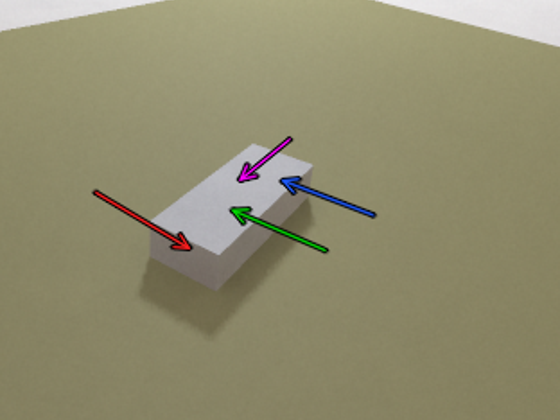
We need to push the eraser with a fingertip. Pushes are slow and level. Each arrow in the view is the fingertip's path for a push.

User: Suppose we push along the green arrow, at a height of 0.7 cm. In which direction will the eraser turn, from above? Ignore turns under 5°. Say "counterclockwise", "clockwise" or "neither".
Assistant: clockwise
